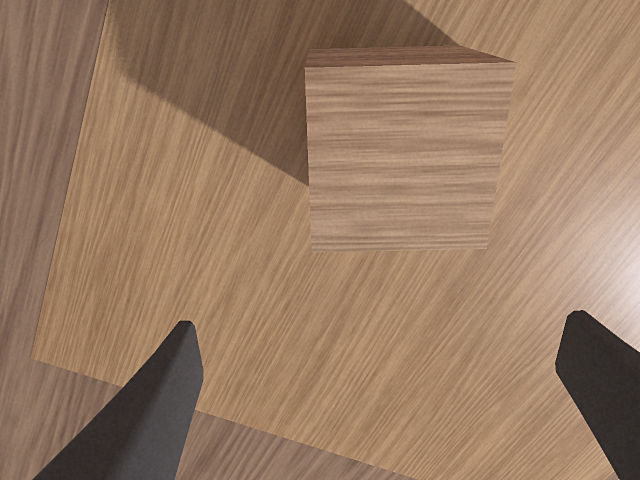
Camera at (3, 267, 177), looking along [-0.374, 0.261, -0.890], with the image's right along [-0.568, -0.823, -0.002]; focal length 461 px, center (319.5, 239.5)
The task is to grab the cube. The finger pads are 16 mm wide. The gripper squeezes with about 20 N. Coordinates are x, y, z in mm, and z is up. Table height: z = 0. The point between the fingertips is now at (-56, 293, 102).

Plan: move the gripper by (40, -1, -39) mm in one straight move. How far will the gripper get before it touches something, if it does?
All the way

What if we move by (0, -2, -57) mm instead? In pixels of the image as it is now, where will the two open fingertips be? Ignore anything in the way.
(247, 226) and (484, 219)

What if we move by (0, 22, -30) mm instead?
(165, 312) and (433, 305)

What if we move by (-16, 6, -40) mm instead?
(251, 303) and (501, 297)

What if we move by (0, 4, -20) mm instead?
(206, 302) and (506, 294)
